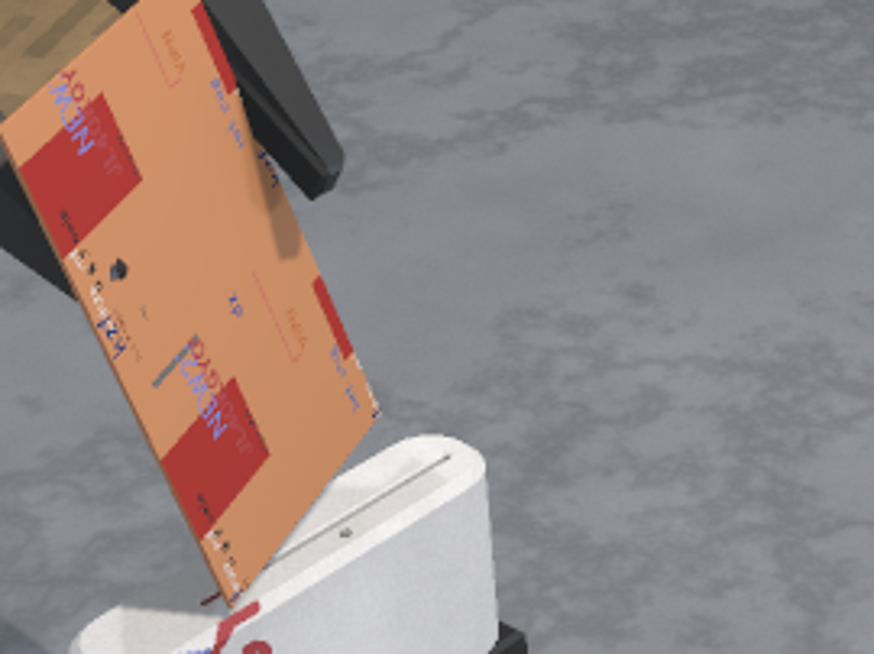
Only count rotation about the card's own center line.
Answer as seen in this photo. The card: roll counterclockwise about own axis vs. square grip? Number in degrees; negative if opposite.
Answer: 19
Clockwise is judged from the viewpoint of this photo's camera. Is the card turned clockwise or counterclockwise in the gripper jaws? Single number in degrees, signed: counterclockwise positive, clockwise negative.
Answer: 19
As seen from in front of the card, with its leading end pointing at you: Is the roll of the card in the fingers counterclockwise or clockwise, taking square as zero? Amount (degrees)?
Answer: 19 deg clockwise
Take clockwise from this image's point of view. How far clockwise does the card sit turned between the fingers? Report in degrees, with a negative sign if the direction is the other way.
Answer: -19
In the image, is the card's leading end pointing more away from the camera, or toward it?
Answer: Away
